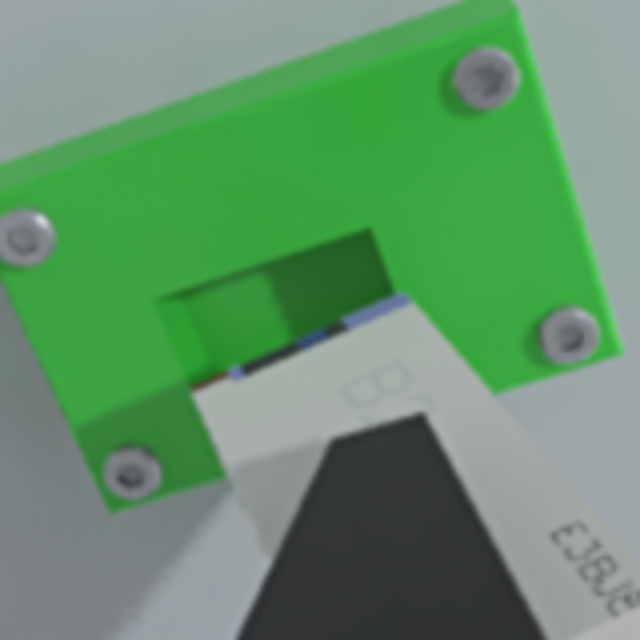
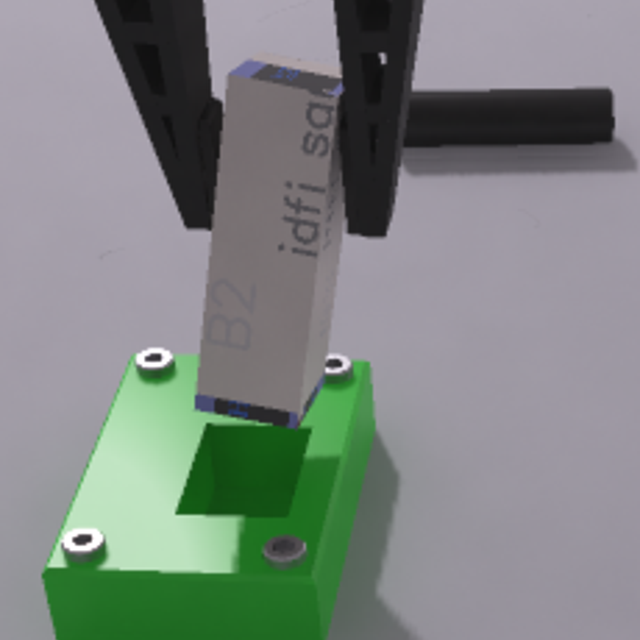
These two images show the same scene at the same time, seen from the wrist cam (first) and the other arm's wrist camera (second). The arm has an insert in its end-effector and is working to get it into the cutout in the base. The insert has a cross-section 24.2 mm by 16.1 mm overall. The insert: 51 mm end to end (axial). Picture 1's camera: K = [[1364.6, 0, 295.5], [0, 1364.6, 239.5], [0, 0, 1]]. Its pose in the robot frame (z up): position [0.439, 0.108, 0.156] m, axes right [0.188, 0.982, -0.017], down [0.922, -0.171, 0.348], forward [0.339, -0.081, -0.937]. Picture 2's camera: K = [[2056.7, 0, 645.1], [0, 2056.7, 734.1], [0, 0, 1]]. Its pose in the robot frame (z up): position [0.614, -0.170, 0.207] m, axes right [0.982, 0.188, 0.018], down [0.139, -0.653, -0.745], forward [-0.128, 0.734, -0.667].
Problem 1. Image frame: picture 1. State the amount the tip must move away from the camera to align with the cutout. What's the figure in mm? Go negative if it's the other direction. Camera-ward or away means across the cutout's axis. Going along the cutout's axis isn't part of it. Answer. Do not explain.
-2.1
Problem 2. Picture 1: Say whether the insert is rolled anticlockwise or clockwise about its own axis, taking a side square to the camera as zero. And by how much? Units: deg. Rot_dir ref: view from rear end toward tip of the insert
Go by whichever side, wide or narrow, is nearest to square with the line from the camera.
Clockwise, 10.1°
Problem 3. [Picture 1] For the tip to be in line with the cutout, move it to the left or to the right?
Left
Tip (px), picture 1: (320, 399)
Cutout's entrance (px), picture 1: (287, 333)
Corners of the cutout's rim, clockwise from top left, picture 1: (151, 299), (371, 226), (422, 366), (209, 433)
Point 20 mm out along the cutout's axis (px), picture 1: (283, 415)
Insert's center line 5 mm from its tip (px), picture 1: (335, 423)
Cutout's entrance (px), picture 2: (245, 469)
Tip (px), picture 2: (260, 397)
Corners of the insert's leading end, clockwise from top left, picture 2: (226, 367), (323, 385), (297, 429), (193, 409)
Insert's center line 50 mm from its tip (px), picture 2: (297, 79)
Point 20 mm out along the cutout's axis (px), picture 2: (231, 363)
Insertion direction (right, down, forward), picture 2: [-0.02, 0.74, 0.67]
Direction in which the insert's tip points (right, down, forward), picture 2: [-0.19, 0.88, 0.43]
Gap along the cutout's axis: 12.2 mm
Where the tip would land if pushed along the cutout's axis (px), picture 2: (268, 460)
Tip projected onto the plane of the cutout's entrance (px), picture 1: (320, 350)
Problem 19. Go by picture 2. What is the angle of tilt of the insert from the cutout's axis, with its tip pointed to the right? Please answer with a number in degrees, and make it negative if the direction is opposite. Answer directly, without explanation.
-13.0
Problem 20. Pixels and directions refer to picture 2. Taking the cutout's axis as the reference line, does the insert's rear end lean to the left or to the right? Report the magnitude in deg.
Right, 13.0°
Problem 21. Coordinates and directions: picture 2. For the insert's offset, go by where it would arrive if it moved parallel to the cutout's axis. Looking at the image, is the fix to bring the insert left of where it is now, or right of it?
The fix is to bring it left.
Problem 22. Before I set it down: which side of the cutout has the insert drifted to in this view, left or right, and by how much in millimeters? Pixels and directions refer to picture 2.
Right, 3.9 millimeters
